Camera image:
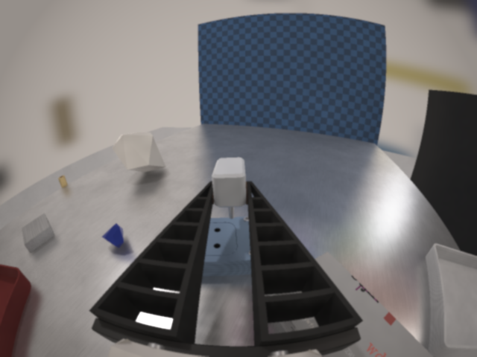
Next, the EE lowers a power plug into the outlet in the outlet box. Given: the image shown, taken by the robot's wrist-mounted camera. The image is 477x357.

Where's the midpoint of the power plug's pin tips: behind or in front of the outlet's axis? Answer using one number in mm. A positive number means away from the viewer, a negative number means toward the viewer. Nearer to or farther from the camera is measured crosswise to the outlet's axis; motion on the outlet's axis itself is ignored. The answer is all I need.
13.5

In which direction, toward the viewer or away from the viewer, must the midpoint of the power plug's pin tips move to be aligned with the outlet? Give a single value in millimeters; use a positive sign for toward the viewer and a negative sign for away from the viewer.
13.5

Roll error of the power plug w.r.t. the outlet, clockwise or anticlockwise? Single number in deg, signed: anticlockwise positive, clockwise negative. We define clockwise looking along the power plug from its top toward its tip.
-4.1

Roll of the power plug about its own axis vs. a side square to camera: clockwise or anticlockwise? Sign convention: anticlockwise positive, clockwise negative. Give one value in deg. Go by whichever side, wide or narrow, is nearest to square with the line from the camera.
-3.6

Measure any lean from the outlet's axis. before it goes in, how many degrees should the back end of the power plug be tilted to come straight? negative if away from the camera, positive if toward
+3.9°

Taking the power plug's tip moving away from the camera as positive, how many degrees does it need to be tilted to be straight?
3.9°

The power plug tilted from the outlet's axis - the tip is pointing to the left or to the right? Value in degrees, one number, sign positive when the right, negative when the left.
1.1

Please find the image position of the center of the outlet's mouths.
[217, 237]

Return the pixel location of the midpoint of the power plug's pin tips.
[232, 211]

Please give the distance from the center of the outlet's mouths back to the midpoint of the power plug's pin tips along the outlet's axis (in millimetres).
16.6

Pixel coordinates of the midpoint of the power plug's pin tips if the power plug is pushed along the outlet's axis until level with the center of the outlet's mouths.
[232, 226]

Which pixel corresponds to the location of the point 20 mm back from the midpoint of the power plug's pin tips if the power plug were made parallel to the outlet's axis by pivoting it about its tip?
[231, 190]

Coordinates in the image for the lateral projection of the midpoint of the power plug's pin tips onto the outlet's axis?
[215, 222]
